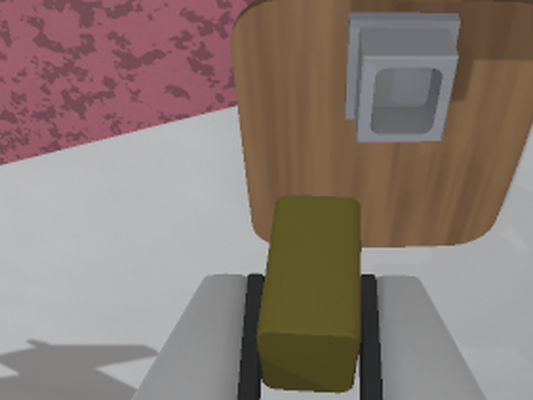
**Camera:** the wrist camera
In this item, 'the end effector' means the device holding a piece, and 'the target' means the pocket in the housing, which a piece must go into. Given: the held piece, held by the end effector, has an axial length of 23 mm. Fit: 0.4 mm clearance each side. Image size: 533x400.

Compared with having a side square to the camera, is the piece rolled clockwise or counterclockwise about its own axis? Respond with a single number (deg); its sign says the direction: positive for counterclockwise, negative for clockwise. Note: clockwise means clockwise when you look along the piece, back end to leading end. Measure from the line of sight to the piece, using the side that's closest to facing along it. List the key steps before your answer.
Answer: Across its leading end, its midline runs from [276, 230] to [358, 234]
Square to the camera, that would run from [276, 230] to [358, 235]
So it's rolled about 2° counterclockwise
Answer: 2
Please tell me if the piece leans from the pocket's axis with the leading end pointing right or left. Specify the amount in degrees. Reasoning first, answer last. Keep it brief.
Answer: Leading end at [317, 232]
20 mm back along its center line: [309, 346]
If it were straight, that would be at [317, 352]
The difference has a component of 6.4 px left
At about 7.51 px/mm, that's 6.4 / 7.51 = 0.9 mm
Its back end leans asin(0.9 / 20) = 3° that way, so its leading end points right
Answer: Right, 3°
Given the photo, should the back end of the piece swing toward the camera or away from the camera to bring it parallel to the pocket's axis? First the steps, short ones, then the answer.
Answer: If it were straight, the piece would be seen about 55° from end-on
It's seen about 50° from end-on
Its back end leans 55 - 50 = 5° toward the camera, so its leading end points away from the camera
Answer: Away
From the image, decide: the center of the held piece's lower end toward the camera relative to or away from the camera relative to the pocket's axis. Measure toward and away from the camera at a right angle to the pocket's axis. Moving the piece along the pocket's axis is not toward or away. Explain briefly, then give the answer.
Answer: Leading end at [317, 232], pocket at [405, 102]
Gap along the axis ≈ 34.4 mm
Pushed straight in, it lands at [316, 87]
Its miss has a component of 24.7 px toward the camera
Scale that way ≈ 3.79 px/mm
Offset = 24.7 / 3.79 = 6.5 mm
Answer: Toward
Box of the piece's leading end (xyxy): [274, 192, 362, 267]
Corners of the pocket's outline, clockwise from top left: [375, 67], [444, 68], [431, 134], [369, 134]
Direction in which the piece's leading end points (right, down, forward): [0.09, -0.59, 0.80]
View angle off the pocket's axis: 43°
